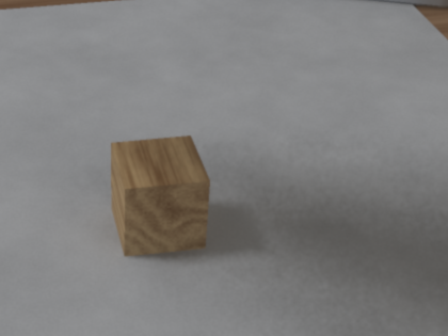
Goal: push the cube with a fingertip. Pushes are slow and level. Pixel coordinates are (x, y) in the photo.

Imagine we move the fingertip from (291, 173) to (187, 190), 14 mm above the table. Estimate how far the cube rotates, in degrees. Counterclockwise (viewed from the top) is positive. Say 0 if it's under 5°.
0

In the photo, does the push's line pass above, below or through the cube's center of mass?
Through it
